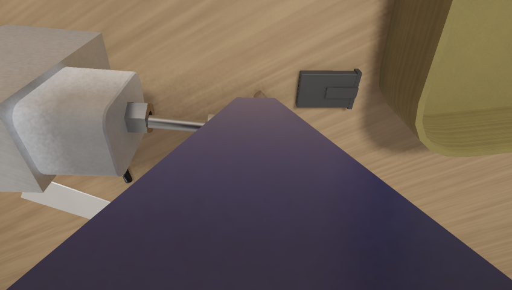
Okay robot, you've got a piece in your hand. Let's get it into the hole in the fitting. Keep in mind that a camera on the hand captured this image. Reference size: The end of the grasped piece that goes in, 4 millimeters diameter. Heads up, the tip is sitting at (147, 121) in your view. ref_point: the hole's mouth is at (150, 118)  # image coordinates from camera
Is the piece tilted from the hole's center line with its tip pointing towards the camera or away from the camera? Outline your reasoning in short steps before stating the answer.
If it were straight, the piece would be seen about 73° from end-on
It's seen about 80° from end-on
Its back end leans 80 - 73 = 7° away from the camera, so its tip points towards the camera
Answer: towards

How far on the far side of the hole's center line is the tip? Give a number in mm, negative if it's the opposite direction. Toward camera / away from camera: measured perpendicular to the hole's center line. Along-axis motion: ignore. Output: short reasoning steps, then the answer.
Tip at (147, 121), hole at (150, 118)
Gap along the axis ≈ 0.3 mm
Pushed straight in, it lands at (146, 121)
Its miss has a component of 4.2 px towards the camera
Scale that way ≈ 0.98 px/mm
Offset = 4.2 / 0.98 = 4.3 mm
Answer: -4.3
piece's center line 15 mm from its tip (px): (197, 126)
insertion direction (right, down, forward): [-0.99, -0.05, -0.10]
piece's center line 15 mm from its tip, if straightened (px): (197, 123)
